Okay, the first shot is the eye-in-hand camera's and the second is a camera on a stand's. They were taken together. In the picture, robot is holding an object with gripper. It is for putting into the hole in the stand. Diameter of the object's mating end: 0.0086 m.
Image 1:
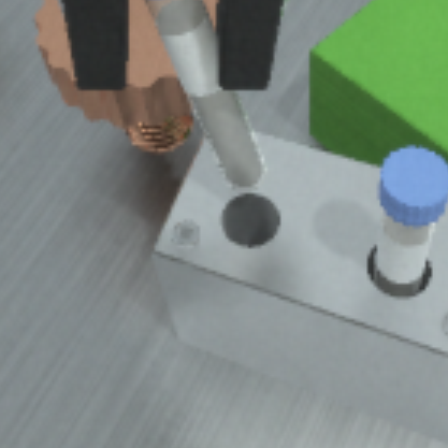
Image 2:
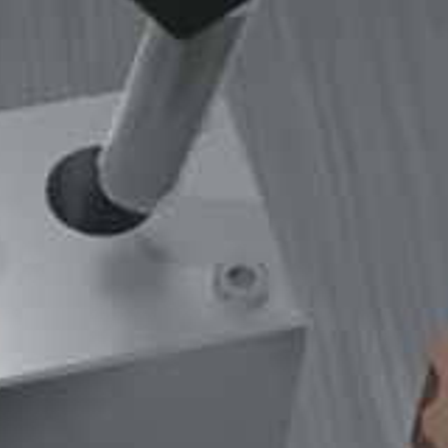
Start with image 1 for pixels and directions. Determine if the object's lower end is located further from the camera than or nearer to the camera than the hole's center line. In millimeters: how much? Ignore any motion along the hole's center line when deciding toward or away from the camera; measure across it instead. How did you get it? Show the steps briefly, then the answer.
Image 1: tip at [246, 175], hole at [250, 219]
Image 2: tip at [137, 180], hole at [102, 190]
Let g be the gap along the axis, d the offset away from image 1's camera, and s the offset to the right in image 1
s ≈ 0.2 mm
In image 1 it looks 8.4 mm out along the axis: 0.46 g + 0.89 d = 8.4
In image 2 it looks 1.1 mm out along the axis: 0.6 g - 0.61 d - 0.52 s = 1.1
Solving: g = 7.6 mm, d = 5.5 mm
=> further, 5.5 mm
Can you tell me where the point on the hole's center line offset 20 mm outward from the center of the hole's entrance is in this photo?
[244, 167]
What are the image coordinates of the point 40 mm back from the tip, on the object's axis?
[188, 34]
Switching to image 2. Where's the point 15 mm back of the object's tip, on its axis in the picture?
[175, 84]
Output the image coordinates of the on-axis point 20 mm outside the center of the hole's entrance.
[106, 65]
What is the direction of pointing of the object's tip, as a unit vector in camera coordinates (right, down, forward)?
[-0.27, 0.64, 0.72]
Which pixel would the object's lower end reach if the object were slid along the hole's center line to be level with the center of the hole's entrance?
[134, 225]
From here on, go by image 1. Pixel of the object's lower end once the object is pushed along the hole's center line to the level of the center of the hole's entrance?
[248, 194]
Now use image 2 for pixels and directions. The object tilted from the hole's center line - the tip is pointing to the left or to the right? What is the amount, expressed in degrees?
left, 12°
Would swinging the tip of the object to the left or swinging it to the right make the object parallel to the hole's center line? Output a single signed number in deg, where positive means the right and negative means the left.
12
